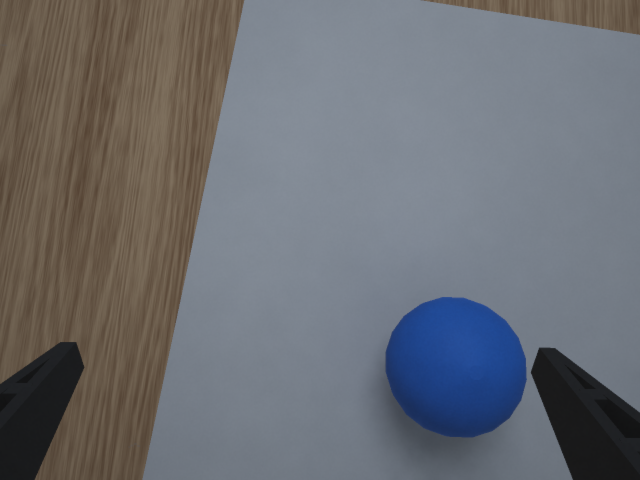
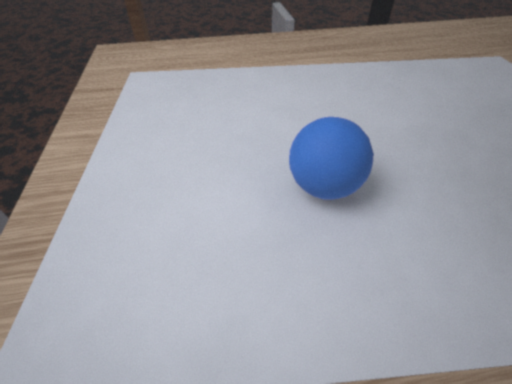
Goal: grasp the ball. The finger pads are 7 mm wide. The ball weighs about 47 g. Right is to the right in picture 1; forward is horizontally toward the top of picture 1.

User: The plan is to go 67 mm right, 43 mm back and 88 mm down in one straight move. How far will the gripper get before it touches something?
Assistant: All the way
